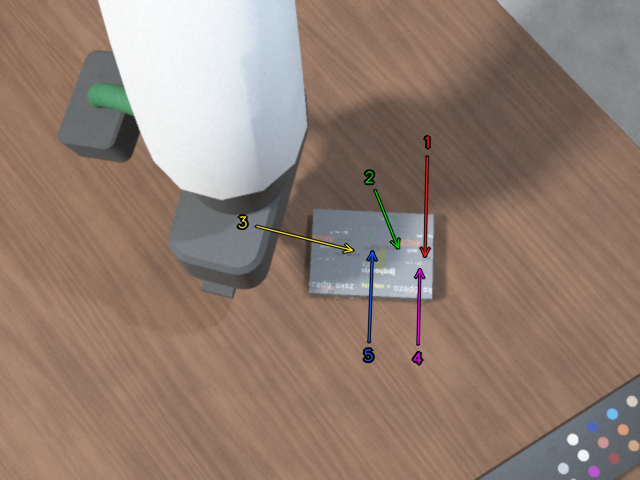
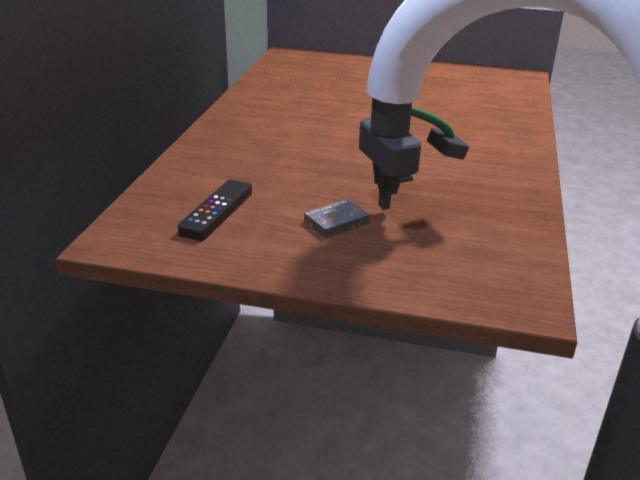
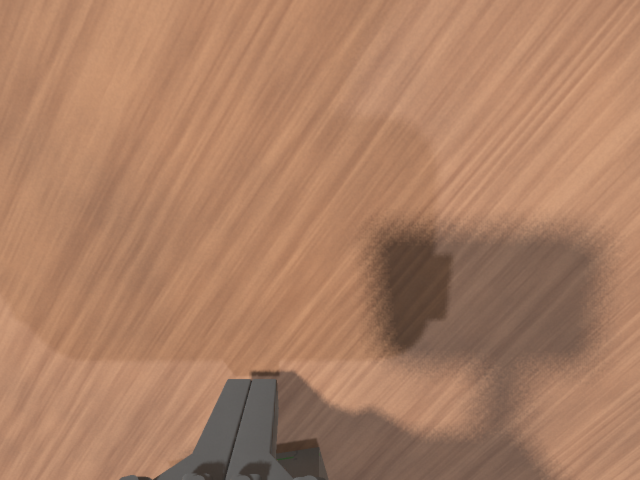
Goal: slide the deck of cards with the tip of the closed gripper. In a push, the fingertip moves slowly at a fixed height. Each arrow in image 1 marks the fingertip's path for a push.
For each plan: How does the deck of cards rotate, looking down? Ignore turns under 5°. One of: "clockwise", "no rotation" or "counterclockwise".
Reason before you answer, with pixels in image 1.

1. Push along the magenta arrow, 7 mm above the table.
Center of mass: [371, 255]
Path: [418, 344] to [419, 269]
Looking along the push, its line passes 34 mm right of the center of mass.
Pushing on the right turns it counterclockwise.
Answer: counterclockwise
